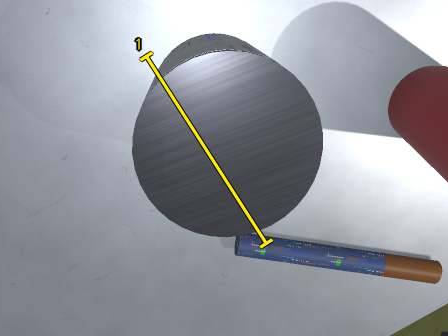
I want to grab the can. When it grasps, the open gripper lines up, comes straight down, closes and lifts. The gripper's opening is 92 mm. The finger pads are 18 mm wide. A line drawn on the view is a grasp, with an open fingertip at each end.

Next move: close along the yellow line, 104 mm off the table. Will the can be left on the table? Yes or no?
No
